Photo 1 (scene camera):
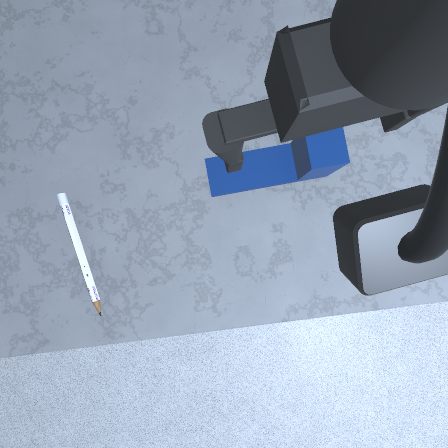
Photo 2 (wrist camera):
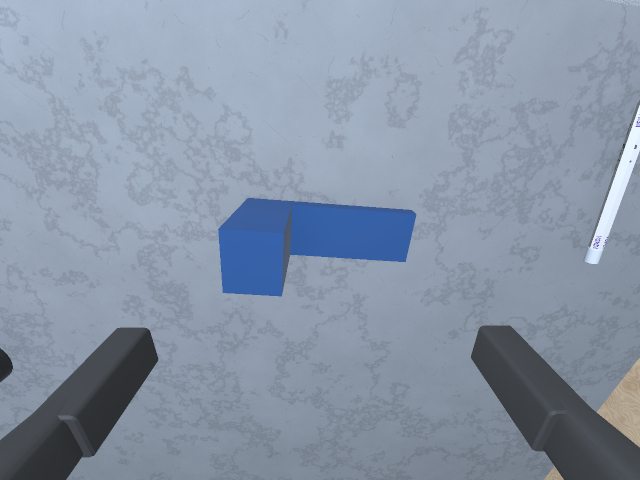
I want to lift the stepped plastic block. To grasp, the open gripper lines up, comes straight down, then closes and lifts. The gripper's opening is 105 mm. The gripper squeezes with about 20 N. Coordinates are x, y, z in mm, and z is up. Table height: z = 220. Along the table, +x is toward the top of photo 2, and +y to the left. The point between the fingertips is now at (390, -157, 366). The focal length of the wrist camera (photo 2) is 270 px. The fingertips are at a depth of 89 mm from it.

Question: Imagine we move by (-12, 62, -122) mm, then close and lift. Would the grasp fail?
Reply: No.

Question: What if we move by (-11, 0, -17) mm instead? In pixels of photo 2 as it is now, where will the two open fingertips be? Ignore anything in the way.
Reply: (184, 333) and (445, 331)

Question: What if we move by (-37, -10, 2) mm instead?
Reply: (202, 424) and (481, 421)

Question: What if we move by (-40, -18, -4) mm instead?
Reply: (228, 414) and (490, 411)

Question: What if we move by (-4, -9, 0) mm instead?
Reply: (184, 353) and (496, 350)

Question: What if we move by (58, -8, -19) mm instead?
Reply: (172, 152) and (508, 153)

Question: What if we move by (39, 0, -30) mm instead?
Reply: (174, 202) and (453, 203)
